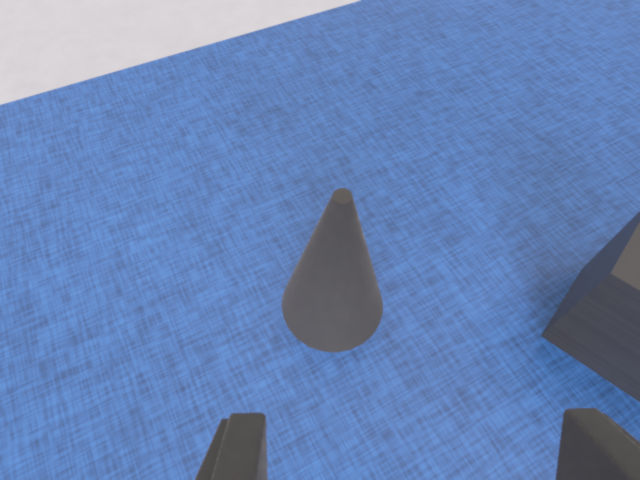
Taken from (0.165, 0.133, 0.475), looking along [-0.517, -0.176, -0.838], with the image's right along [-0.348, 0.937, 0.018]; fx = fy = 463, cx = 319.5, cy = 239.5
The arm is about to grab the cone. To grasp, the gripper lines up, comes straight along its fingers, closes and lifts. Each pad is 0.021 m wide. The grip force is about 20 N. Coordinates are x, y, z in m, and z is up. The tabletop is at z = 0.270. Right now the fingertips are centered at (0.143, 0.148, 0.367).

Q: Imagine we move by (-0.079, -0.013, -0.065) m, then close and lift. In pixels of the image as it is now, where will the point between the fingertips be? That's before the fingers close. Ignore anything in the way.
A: (400, 280)

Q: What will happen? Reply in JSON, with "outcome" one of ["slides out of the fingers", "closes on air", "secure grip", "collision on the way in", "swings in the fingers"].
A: {"outcome": "collision on the way in"}
